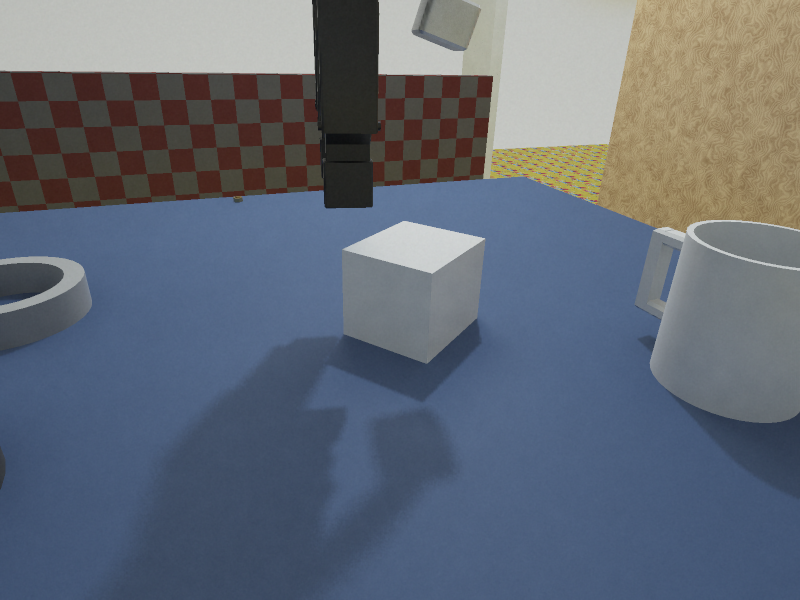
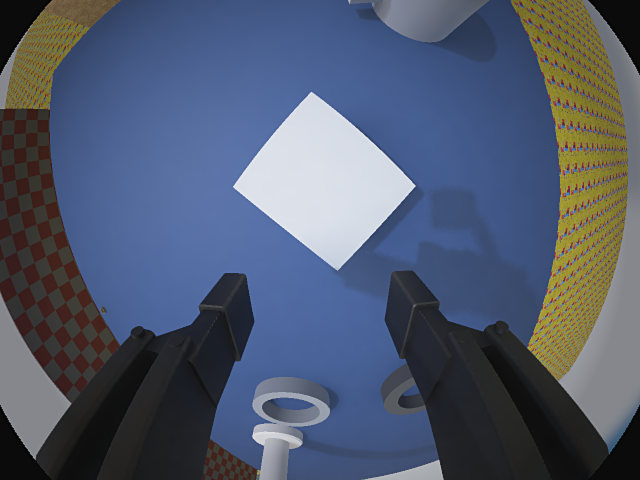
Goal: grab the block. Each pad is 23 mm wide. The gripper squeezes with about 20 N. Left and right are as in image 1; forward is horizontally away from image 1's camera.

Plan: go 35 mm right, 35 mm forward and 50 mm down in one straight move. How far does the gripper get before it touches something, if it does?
About 50 mm
